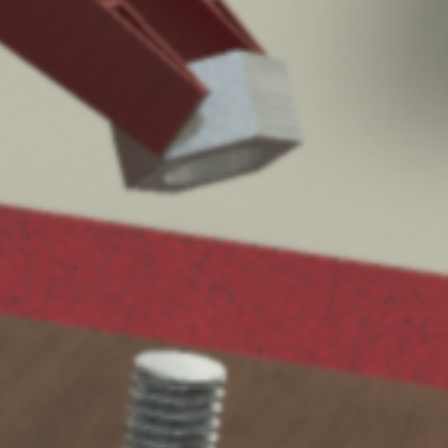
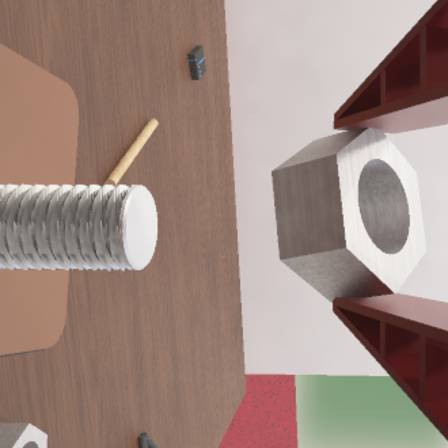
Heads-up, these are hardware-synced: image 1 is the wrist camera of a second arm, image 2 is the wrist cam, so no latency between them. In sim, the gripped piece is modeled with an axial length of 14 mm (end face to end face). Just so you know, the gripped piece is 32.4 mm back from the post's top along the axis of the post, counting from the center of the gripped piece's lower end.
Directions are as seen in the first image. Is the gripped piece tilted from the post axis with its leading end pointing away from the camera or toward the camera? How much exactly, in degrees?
Toward, 22 degrees
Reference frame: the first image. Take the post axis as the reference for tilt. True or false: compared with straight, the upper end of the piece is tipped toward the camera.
False
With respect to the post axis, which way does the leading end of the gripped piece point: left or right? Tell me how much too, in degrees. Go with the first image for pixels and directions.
Right, 21 degrees
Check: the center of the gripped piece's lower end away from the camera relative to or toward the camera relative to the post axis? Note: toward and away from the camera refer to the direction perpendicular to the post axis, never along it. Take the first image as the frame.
Away
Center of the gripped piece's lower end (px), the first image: (214,166)
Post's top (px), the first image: (180,363)
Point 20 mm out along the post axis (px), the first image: (196,243)
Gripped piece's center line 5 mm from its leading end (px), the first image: (207,136)
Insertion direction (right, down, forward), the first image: [-0.11, 0.92, 0.36]
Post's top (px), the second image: (142,227)
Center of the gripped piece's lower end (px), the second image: (321,220)
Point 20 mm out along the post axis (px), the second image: (251,228)
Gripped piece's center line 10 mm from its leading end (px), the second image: (367,210)
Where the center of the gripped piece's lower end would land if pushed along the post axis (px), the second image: (144,219)
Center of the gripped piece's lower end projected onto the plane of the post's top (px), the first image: (187,363)
